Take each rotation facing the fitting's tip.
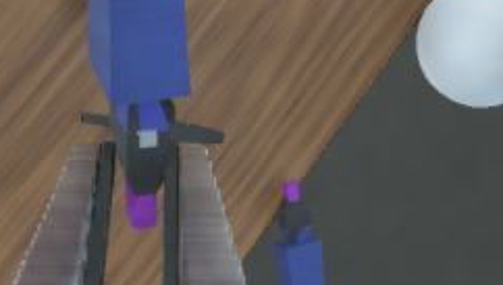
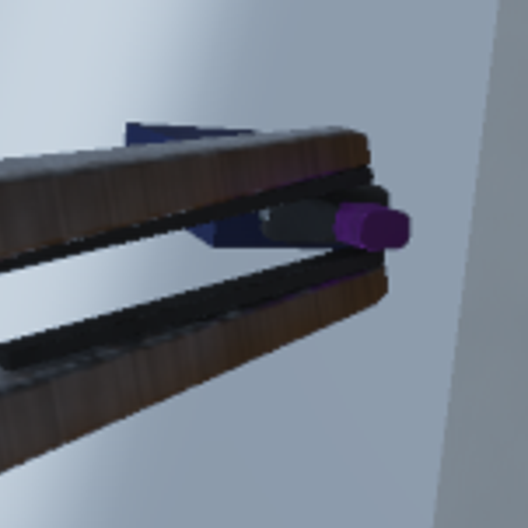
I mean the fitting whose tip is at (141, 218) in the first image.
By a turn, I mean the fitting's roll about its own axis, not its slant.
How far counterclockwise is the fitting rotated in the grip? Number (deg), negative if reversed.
-16

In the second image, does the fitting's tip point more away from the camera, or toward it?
Toward
